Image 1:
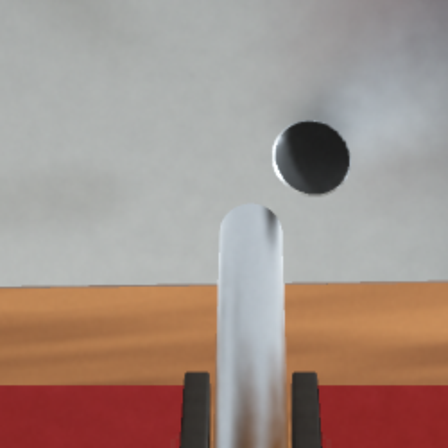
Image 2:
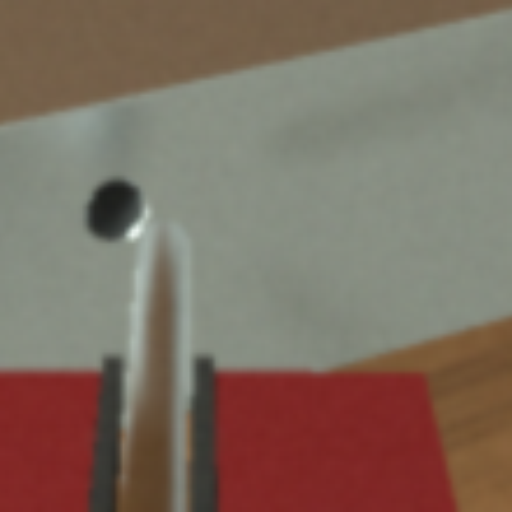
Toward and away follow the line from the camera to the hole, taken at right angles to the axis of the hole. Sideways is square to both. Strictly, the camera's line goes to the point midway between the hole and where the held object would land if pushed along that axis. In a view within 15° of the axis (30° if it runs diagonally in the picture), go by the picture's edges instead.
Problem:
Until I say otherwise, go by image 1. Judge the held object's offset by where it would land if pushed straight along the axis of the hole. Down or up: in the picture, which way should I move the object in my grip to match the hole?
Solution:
up
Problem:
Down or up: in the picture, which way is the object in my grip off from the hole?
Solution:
down
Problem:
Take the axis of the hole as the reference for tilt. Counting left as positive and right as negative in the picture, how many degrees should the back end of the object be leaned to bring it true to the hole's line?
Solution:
14.4°
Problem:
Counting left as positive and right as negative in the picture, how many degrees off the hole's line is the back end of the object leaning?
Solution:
-14.4°
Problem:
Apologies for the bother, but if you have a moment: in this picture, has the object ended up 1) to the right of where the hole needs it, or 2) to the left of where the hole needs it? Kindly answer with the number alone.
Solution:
2
